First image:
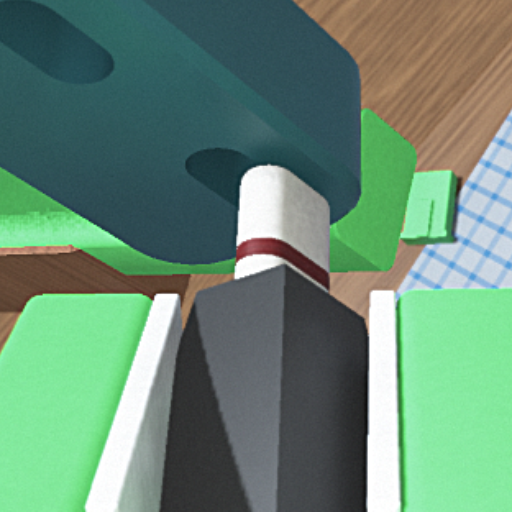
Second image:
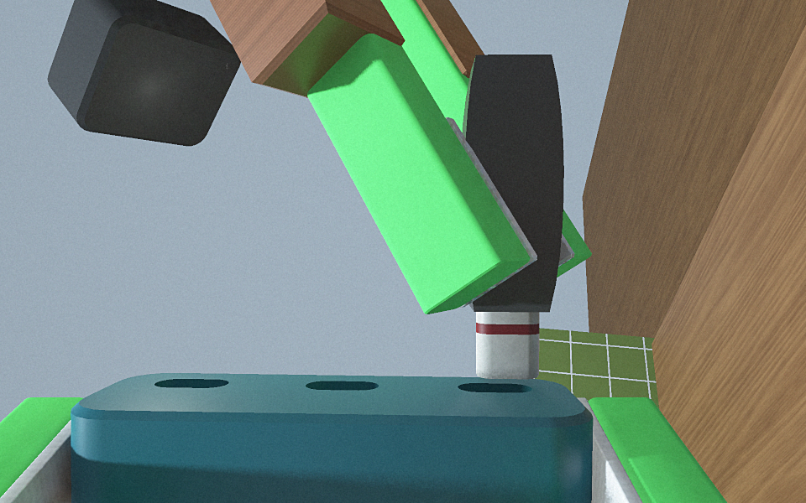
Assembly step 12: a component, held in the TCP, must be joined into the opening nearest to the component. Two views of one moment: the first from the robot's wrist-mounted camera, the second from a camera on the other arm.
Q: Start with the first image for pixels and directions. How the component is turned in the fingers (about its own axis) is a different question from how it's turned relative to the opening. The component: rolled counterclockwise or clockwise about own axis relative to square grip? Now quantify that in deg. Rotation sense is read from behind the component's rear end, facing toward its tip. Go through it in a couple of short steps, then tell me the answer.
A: Across its tip, its midline runs from (266, 199) to (307, 184)
Square in the fingers, that would run from (261, 192) to (311, 191)
So it's rolled about 31° counterclockwise
Final answer: counterclockwise, 31°

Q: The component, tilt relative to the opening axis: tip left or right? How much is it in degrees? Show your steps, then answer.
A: Tip at (286, 192)
30 mm back along its center line: (274, 493)
If it were straight, that would be at (276, 493)
The difference has a component of 1.2 px left
At about 11.65 px/mm, that's 1.2 / 11.65 = 0.1 mm
Its rear end leans asin(0.1 / 30) = 0° that way
Final answer: 0°

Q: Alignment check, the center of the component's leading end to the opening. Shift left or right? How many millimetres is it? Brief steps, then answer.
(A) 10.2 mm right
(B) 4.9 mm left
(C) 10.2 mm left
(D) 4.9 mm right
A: Tip at (286, 192), opening at (238, 180)
Gap along the axis ≈ 1.3 mm
Pushed straight in, it lands at (286, 181)
Its miss has a component of 48.1 px right
Scale that way ≈ 9.87 px/mm
Offset = 48.1 / 9.87 = 4.9 mm
Final answer: B

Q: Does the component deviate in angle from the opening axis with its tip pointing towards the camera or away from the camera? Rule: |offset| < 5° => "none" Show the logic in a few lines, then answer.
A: Tip at (286, 192)
30 mm back along its center line: (274, 493)
If it were straight, that would be at (276, 493)
The difference has a component of 0.5 px towards the camera
At about 3.85 px/mm, that's 0.5 / 3.85 = 0.1 mm
Its rear end leans asin(0.1 / 30) = 0° that way
Final answer: none
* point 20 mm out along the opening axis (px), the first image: (226, 368)
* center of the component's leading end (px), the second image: (507, 376)
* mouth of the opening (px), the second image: (494, 387)
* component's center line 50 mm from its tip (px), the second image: (509, 102)
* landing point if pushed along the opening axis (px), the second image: (507, 382)
